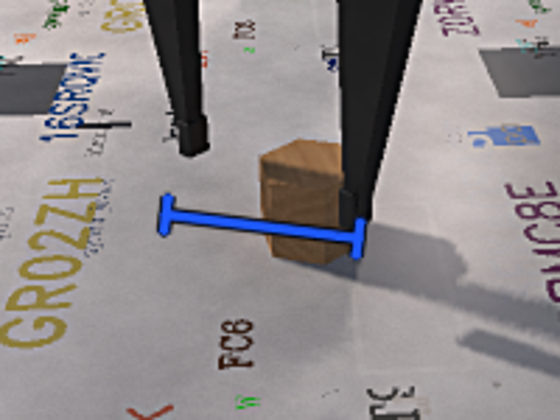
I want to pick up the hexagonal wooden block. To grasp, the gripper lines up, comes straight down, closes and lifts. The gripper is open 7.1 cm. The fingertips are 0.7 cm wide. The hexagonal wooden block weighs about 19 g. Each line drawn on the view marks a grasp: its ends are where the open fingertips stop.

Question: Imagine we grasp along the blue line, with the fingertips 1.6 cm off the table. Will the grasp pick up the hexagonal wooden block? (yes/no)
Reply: no
